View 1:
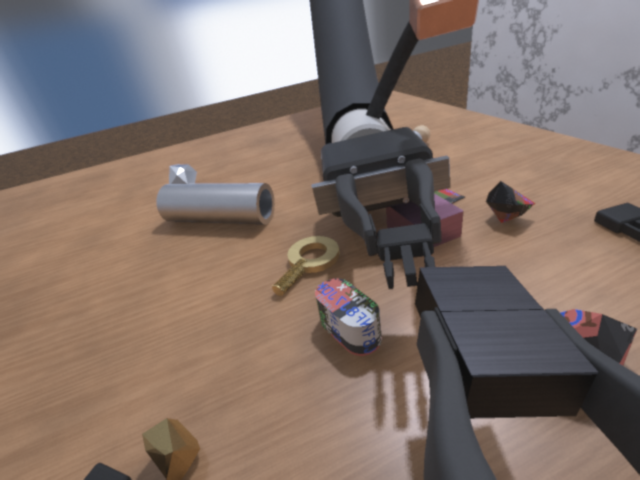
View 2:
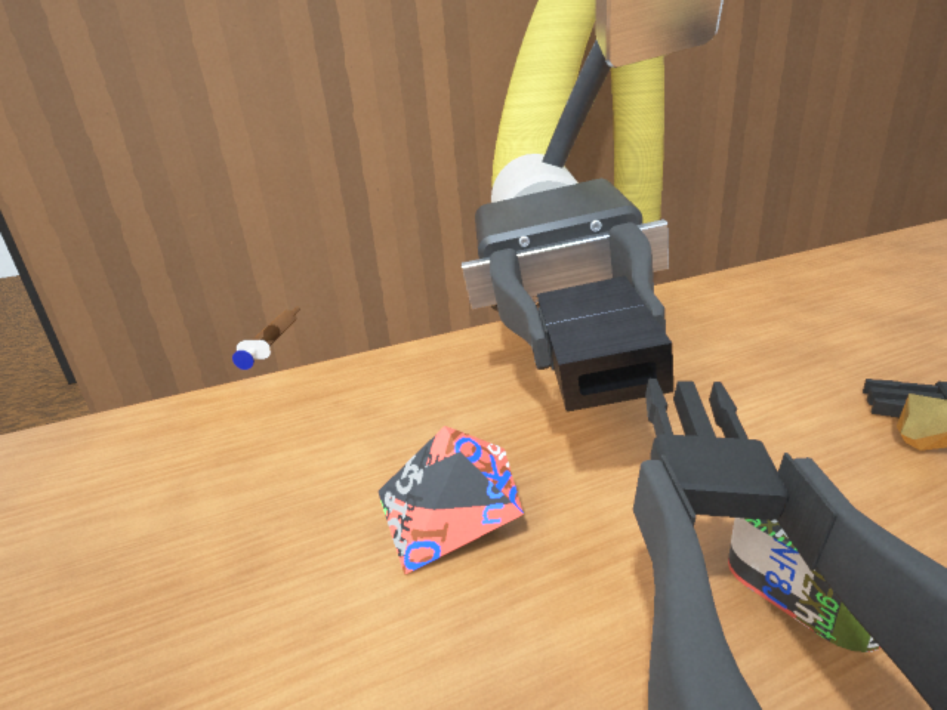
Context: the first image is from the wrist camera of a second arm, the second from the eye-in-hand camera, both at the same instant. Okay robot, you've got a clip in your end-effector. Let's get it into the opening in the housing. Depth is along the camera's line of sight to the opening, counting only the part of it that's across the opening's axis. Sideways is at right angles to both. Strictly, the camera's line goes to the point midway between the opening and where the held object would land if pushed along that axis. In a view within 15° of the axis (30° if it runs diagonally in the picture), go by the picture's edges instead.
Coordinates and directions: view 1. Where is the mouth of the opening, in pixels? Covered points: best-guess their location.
[458, 285]

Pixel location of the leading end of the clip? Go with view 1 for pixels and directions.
[411, 280]

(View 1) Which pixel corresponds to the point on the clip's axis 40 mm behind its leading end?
[403, 239]

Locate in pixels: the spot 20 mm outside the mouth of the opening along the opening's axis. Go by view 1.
[443, 260]

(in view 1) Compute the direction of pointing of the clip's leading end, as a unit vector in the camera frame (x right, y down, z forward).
[-0.12, 0.46, -0.88]

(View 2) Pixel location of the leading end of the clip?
[682, 389]

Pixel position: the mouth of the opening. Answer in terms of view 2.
[617, 378]

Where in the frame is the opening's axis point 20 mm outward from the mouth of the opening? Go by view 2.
[634, 415]

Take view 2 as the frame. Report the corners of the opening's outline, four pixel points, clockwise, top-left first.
[577, 375], [655, 360], [656, 381], [580, 396]

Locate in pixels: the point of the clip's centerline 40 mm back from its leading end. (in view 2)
[718, 485]

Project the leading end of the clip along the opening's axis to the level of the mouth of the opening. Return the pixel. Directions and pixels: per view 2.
[673, 375]

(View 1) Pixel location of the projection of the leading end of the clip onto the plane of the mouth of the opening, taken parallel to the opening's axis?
[416, 291]

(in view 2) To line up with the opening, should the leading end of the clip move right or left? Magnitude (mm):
Left, 15.8 mm

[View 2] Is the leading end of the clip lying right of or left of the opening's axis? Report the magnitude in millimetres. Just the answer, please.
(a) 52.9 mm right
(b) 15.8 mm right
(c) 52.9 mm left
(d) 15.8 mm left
b

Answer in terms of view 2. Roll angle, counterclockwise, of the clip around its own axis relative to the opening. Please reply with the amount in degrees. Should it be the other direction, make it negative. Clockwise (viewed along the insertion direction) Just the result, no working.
-12

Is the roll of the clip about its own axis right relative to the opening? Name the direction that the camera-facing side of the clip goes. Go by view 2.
Yes

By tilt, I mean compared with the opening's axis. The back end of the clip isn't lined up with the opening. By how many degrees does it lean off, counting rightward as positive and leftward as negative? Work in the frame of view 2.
-7°

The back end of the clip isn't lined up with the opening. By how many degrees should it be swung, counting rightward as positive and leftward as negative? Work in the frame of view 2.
+7°

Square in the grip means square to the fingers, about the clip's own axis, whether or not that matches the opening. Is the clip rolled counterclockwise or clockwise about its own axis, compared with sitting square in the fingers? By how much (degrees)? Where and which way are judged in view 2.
0 deg

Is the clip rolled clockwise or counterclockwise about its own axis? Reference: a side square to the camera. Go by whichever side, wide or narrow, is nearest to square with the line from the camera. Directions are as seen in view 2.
Clockwise
